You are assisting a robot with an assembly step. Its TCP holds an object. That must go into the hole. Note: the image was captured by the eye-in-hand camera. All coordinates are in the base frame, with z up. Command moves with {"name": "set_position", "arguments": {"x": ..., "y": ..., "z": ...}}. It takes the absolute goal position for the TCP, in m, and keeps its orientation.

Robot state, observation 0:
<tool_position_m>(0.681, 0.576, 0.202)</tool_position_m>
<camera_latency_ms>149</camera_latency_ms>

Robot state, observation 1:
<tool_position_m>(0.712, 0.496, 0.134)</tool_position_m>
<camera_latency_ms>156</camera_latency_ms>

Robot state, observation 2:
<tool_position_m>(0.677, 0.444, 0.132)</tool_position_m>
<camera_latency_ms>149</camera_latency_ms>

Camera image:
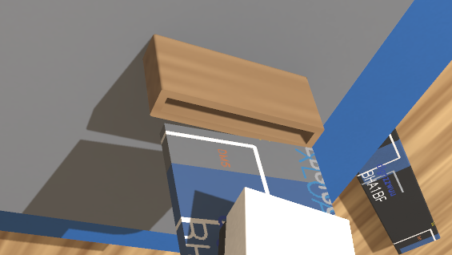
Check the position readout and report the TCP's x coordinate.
0.677

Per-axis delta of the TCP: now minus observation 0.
(-0.004, -0.132, -0.070)

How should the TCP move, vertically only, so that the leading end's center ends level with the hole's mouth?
{"name": "set_position", "arguments": {"x": 0.677, "y": 0.444, "z": 0.129}}
